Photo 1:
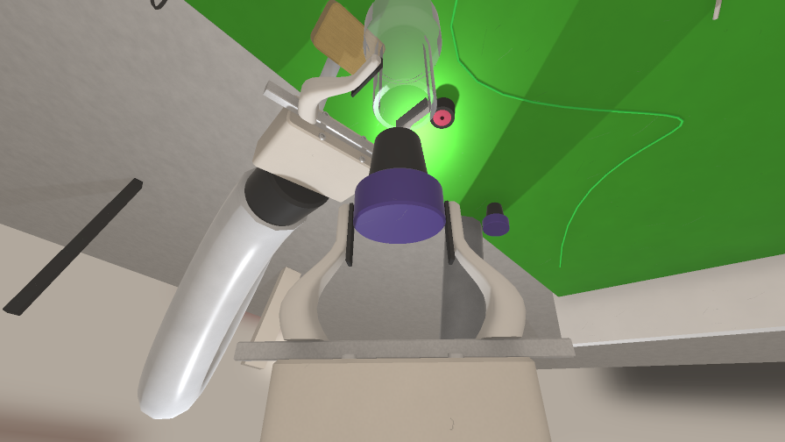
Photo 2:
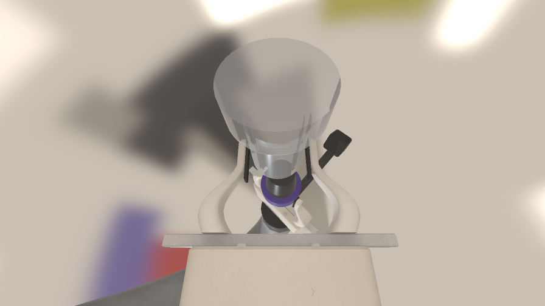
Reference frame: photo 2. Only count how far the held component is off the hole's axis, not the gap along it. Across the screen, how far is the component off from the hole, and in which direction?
3.2 mm to the right
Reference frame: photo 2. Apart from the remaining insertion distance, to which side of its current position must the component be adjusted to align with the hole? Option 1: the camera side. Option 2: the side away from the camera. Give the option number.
2
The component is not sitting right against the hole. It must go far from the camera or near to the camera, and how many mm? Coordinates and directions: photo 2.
Far from the camera, by 3.0 mm.
